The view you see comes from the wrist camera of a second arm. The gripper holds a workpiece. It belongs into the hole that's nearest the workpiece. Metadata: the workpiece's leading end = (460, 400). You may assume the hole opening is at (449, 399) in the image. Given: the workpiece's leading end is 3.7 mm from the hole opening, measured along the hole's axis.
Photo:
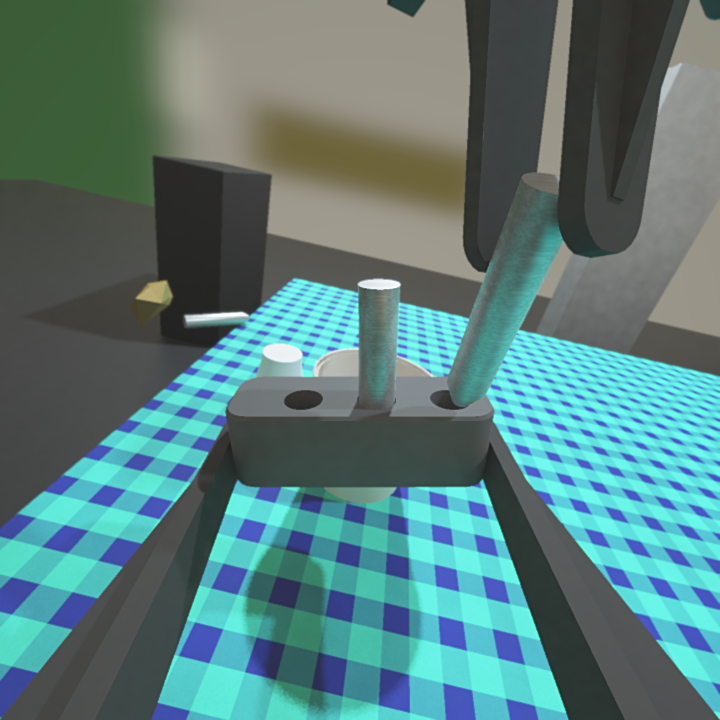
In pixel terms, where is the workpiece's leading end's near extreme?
(459, 406)
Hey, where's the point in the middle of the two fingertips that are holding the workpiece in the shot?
(536, 264)
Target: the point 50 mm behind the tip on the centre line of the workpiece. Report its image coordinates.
(536, 224)
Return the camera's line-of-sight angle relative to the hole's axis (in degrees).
60°
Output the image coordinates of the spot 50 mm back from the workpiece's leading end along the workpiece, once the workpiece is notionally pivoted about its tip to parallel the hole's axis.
(486, 202)
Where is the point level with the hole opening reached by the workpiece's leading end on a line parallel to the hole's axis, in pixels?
(458, 411)
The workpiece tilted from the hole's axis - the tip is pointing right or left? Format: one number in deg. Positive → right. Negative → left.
-10
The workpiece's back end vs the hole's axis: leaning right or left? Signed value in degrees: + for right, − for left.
10
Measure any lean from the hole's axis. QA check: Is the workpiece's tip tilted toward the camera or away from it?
The tip is tilted 18° away from the camera.
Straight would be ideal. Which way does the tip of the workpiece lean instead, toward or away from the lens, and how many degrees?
Away from the lens, 18°
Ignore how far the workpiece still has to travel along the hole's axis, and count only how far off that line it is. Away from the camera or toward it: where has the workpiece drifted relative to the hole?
Toward it
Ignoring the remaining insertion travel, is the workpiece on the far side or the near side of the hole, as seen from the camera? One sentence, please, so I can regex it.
It is on the near side.
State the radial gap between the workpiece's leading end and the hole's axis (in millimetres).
6.5 mm
